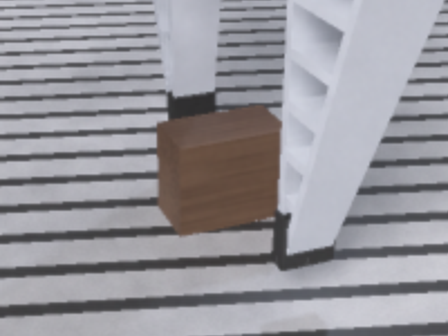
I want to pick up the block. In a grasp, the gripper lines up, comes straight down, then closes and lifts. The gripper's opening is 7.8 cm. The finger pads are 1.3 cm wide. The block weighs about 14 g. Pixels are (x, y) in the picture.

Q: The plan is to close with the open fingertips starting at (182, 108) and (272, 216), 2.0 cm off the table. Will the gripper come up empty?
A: No.
